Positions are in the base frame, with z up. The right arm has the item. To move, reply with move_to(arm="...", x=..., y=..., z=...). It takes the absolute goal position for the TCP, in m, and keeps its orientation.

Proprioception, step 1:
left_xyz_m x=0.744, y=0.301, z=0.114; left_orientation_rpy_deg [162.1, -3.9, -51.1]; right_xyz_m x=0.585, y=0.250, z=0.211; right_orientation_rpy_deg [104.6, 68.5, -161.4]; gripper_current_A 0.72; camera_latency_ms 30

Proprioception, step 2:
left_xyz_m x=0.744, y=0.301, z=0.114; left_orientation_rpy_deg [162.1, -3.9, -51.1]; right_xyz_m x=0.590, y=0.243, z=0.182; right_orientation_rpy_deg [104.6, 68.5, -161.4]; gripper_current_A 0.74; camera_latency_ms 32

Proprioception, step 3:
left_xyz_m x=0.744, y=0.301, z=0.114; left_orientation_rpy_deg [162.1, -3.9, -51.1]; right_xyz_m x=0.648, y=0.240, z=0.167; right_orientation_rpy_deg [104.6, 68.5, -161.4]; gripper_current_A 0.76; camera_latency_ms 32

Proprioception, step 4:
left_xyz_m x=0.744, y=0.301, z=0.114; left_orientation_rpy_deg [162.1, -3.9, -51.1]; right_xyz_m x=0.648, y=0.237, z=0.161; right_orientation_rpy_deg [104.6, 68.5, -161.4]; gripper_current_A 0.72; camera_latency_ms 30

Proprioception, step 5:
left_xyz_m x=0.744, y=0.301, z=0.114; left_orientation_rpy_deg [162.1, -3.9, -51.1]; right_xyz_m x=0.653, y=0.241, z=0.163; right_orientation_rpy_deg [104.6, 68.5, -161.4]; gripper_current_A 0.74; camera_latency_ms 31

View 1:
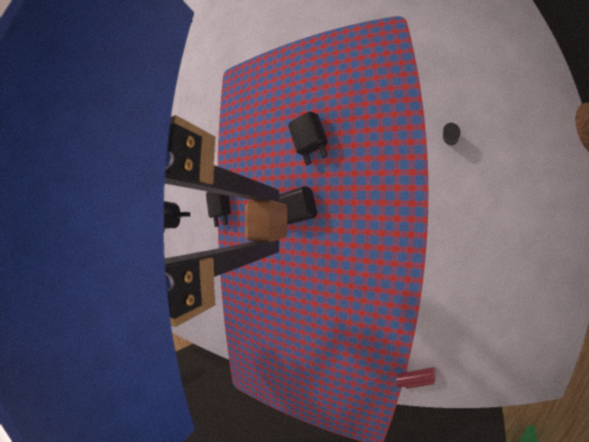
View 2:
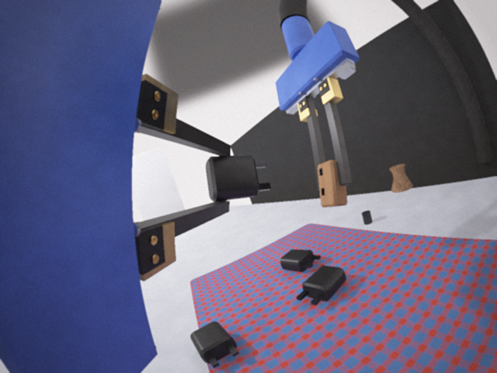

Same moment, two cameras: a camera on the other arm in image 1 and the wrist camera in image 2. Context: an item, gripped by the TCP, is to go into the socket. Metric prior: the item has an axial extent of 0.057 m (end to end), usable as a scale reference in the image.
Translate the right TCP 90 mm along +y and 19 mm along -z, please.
move_to(arm="right", x=0.653, y=0.331, z=0.144)
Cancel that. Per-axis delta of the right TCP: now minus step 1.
x=0.068, y=-0.009, z=-0.048
